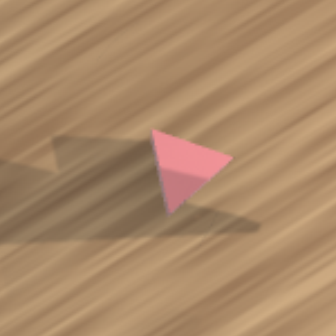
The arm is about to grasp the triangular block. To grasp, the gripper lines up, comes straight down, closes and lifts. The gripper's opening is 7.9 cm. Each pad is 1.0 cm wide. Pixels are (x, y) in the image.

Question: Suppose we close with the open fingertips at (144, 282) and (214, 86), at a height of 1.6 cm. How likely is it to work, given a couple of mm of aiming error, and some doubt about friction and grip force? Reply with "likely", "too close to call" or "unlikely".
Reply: likely
